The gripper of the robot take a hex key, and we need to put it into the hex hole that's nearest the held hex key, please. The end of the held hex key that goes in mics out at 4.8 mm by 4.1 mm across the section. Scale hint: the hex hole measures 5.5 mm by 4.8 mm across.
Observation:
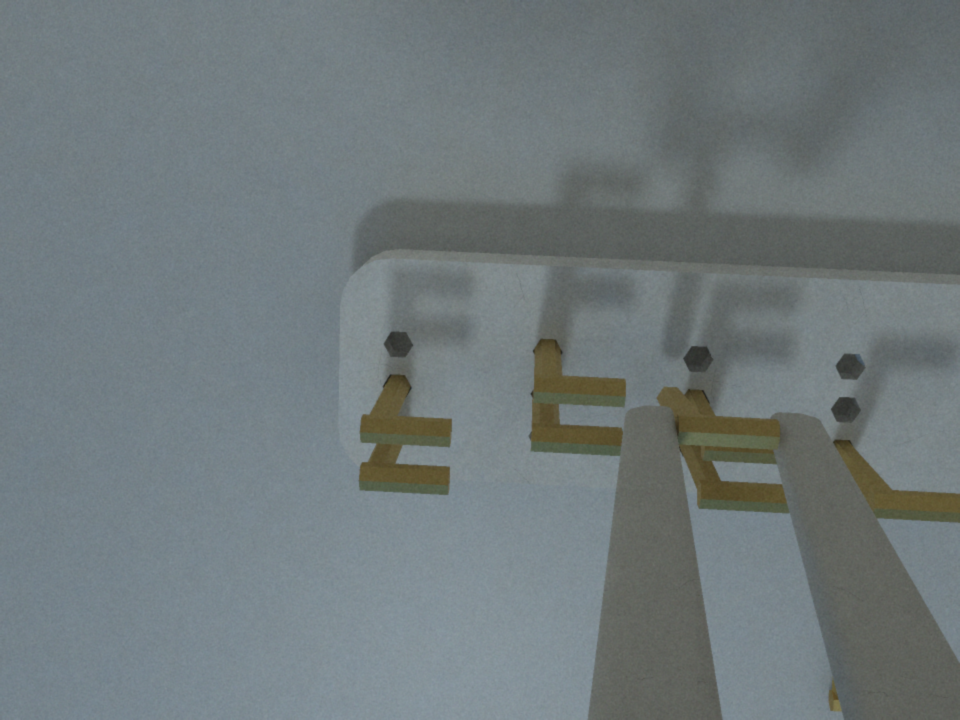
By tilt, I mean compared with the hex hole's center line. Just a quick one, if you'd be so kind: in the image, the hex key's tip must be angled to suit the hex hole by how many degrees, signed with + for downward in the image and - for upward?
-6°

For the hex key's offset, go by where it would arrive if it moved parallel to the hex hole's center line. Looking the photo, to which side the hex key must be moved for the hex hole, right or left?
Right

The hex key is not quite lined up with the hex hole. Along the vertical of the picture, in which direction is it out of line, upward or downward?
Downward
